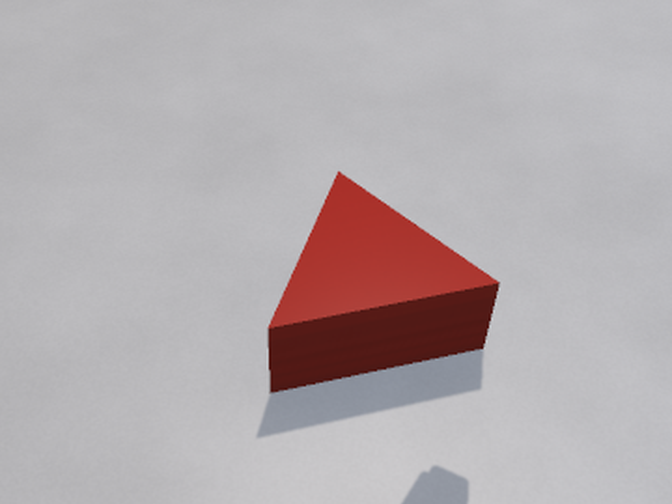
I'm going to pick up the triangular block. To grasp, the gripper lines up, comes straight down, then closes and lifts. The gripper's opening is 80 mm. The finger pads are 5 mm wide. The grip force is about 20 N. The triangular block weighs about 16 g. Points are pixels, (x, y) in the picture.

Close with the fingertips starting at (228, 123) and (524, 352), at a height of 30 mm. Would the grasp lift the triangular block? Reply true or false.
false
